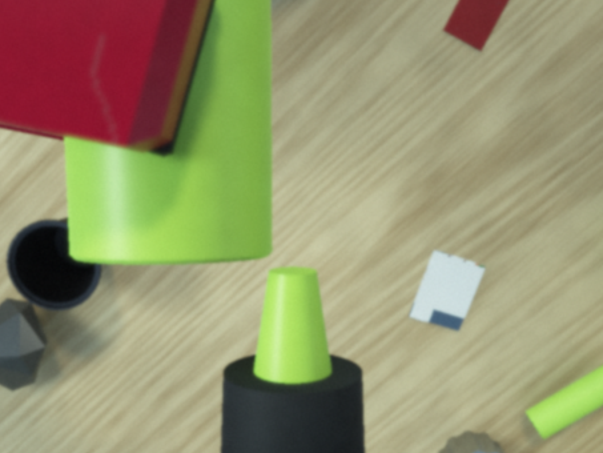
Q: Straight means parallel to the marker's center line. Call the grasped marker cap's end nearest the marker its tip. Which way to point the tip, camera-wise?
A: Away from the camera.

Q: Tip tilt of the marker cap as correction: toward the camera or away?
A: As correction, the tip should be tilted 4.5° away from the camera.

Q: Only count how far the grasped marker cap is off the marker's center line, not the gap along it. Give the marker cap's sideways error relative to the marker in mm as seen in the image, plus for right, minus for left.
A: -9.0 mm

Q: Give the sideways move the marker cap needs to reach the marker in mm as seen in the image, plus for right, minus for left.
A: +9.0 mm
